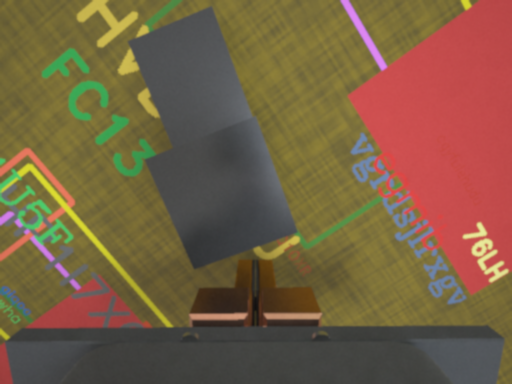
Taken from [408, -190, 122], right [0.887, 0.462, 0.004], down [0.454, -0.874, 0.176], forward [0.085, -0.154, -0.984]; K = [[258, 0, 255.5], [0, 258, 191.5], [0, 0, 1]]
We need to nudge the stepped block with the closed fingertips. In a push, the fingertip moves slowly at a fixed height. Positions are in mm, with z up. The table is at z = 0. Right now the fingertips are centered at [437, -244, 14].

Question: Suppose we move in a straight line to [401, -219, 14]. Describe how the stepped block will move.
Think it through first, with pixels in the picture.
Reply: The push goes from [255, 282] to [208, 198].
In the picture, it goes mostly up.
The center of mass is at [220, 159].
The push's line passes left of the center of mass.
Pushing up, left of the center of mass, turns it clockwise.
Answer: It slides, and turns clockwise by about 20° (seen from above).

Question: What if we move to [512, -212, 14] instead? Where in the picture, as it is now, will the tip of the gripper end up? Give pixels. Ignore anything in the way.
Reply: [432, 295]
